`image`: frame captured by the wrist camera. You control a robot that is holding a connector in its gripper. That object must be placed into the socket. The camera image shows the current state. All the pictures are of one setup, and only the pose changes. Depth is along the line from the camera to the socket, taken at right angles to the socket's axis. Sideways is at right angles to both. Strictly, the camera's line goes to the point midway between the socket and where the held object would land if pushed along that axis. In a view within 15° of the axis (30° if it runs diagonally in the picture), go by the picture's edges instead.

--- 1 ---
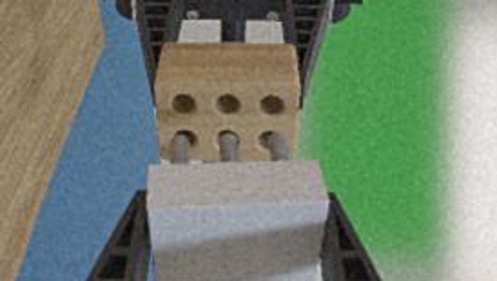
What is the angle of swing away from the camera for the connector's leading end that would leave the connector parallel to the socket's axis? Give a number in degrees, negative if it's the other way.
-1

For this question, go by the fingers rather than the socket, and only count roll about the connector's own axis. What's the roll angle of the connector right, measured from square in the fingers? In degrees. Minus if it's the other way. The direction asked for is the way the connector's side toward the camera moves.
1
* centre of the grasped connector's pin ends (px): (228, 160)
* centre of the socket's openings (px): (226, 123)
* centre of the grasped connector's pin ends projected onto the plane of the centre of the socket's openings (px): (229, 114)
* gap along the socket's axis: 20.0 mm

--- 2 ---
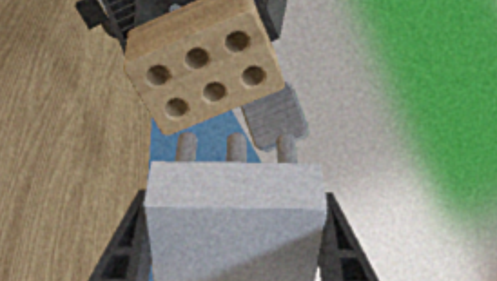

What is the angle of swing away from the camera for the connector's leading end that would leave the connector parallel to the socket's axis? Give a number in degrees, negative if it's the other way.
2

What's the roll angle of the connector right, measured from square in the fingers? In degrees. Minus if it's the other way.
0
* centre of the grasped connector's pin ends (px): (236, 159)
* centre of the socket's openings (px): (205, 76)
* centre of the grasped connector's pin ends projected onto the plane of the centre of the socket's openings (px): (227, 98)
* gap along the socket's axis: 29.6 mm

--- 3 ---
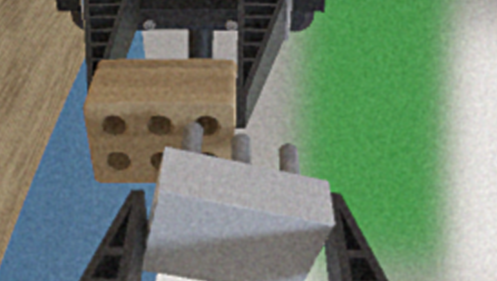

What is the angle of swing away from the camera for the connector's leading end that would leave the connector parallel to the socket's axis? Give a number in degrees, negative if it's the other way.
0

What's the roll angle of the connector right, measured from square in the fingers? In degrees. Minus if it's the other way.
14
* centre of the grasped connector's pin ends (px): (234, 159)
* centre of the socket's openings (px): (160, 145)
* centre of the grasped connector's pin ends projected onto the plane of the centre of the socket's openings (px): (235, 138)
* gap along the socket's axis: 8.8 mm

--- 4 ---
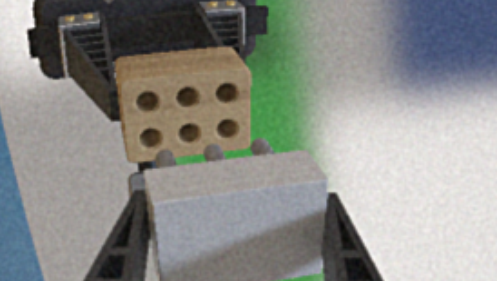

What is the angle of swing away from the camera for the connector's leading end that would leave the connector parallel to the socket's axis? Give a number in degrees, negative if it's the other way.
0

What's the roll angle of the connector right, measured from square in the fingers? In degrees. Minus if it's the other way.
-1
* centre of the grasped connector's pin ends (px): (213, 173)
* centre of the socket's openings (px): (188, 116)
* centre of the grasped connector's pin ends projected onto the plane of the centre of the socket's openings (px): (188, 116)
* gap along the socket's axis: 36.4 mm

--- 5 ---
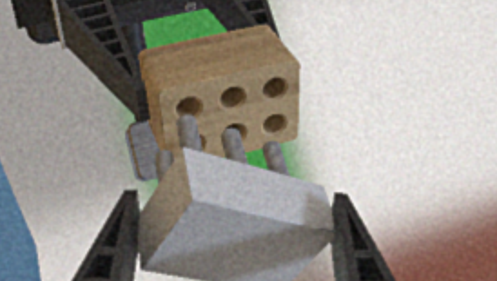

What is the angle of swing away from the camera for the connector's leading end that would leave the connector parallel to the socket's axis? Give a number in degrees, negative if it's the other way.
3

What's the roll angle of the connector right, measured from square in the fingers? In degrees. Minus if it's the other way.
30
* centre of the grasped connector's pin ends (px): (218, 151)
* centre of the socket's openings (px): (233, 117)
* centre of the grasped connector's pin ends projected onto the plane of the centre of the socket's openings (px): (200, 120)
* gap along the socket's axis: 14.4 mm

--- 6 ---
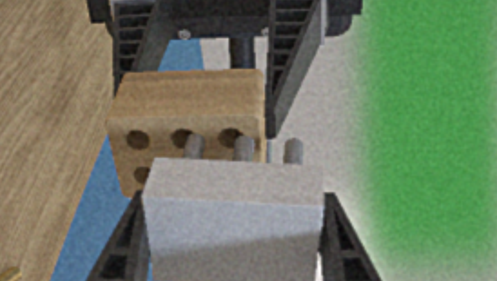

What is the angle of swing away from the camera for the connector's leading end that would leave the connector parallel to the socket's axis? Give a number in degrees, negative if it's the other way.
-3

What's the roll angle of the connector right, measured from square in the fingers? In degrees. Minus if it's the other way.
-1
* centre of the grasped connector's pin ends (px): (244, 163)
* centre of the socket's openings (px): (186, 159)
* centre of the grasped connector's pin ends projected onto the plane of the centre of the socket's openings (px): (245, 155)
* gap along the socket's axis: 3.1 mm

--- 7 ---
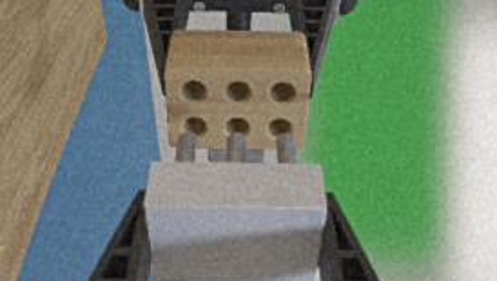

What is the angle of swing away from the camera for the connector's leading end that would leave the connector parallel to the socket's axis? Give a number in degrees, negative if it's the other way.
0

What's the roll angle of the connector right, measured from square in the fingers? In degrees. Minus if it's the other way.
0
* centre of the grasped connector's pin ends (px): (236, 159)
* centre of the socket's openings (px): (237, 110)
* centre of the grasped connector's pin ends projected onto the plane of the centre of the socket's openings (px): (237, 110)
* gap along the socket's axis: 21.3 mm

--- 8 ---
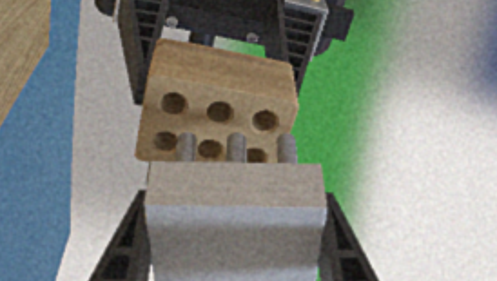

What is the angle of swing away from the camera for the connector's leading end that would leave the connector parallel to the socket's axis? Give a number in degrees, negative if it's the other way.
3

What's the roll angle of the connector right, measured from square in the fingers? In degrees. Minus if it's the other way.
0
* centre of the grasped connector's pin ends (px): (236, 159)
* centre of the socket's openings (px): (214, 132)
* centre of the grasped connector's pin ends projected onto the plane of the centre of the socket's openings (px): (236, 136)
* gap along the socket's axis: 10.4 mm
